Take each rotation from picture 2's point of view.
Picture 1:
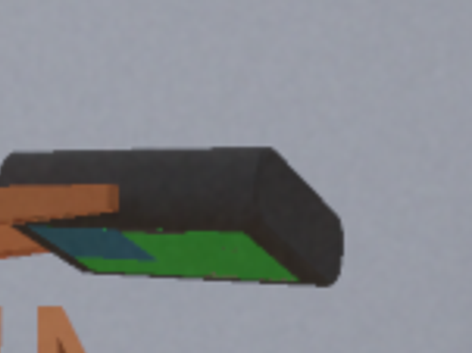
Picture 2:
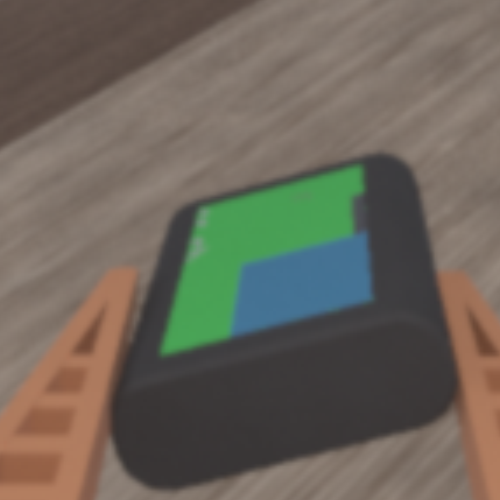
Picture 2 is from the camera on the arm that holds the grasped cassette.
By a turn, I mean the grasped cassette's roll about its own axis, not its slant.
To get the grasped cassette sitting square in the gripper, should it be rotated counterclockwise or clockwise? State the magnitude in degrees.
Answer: Clockwise, 17°

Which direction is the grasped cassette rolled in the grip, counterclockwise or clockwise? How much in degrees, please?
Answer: Counterclockwise, 17°
